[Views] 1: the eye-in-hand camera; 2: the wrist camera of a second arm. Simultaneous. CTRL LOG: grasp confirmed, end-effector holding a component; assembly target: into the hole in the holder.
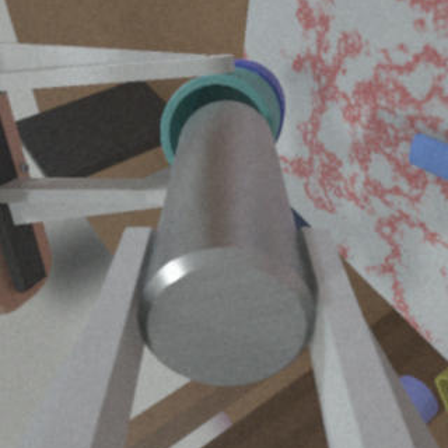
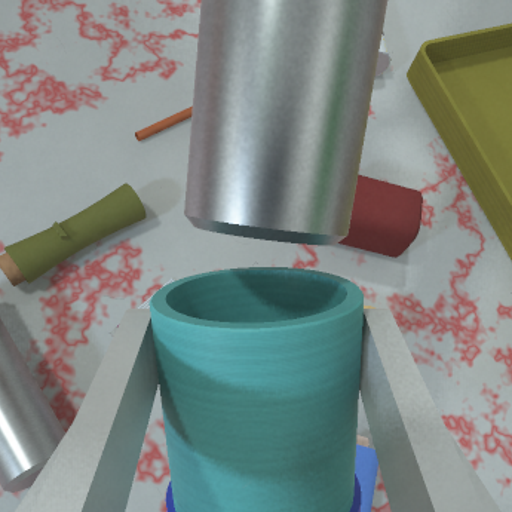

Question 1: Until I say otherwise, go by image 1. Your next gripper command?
Tilt the component's rear end 8° left and 8° up in the image, pivoting on its tip. Move the component 4.2 mm left and 1.4 mm up in the image. Then push it straight in.
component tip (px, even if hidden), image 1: (226, 147)
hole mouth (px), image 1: (217, 136)
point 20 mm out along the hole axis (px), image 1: (206, 149)
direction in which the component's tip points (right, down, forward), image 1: [0.01, -0.55, 0.84]
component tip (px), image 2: (264, 235)
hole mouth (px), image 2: (256, 292)
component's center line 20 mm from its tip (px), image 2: (280, 109)
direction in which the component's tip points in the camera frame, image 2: [-0.12, 0.95, 0.28]
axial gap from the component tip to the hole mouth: 9.0 mm
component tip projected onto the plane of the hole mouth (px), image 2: (266, 285)
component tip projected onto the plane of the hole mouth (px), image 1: (230, 141)
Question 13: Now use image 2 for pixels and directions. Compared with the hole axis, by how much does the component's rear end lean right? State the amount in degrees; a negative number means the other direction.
9
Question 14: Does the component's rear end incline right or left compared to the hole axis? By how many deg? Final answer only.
right, 9°
